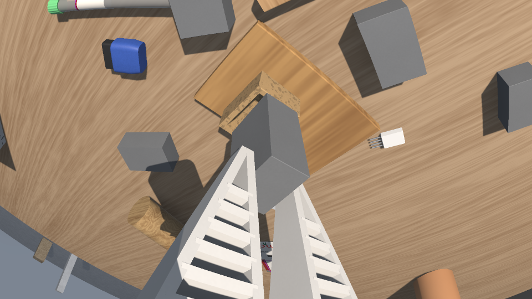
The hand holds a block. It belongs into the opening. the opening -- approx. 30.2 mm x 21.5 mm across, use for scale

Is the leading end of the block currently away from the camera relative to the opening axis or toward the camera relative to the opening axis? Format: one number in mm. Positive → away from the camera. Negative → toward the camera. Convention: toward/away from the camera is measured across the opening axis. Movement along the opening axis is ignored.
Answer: -21.0
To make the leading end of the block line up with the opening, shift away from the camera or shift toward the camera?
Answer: away
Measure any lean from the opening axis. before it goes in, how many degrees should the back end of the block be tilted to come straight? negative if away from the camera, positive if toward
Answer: -5.4°
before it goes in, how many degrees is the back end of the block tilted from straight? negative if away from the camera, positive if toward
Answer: +5.4°
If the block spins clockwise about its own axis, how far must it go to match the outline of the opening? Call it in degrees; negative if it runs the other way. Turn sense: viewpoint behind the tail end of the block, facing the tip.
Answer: +1.9
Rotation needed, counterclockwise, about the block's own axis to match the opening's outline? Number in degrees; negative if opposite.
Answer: -1.9
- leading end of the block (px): (264, 122)
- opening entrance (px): (257, 121)
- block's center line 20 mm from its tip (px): (265, 153)
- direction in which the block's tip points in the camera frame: [-0.03, -0.65, 0.76]
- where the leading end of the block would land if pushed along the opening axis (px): (269, 90)
